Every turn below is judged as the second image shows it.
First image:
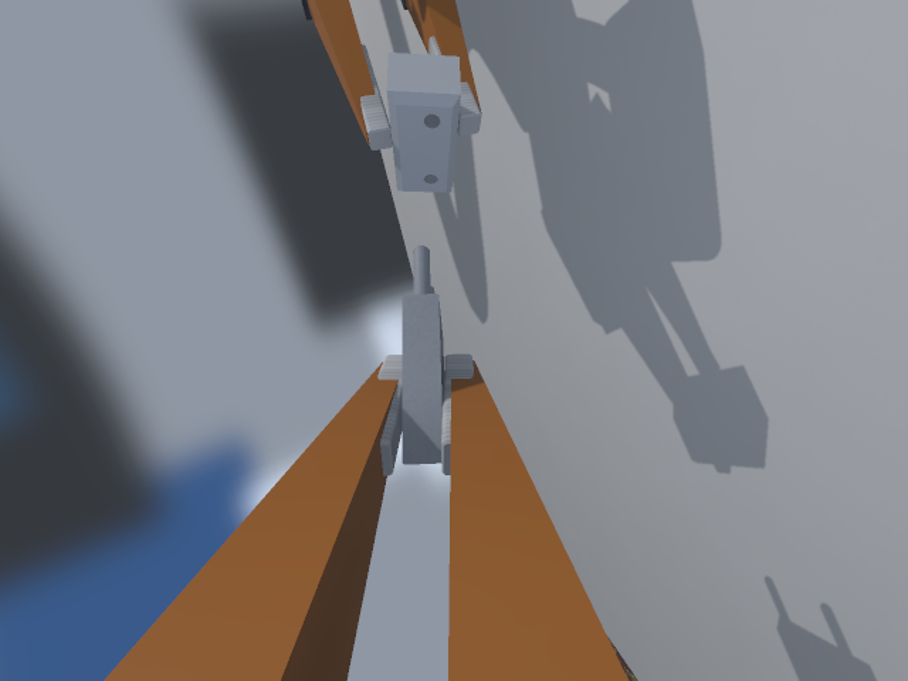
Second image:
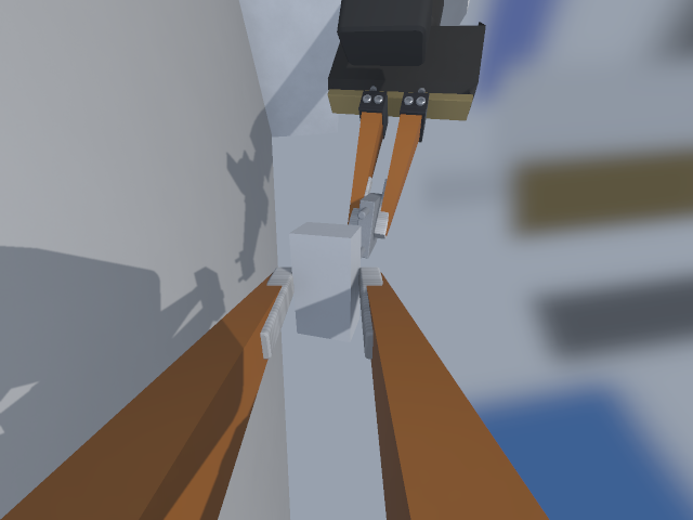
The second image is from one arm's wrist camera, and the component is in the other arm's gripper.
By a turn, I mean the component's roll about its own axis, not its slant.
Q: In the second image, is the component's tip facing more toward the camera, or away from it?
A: Toward

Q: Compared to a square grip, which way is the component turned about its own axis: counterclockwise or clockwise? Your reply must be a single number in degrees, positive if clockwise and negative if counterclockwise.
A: -0.1
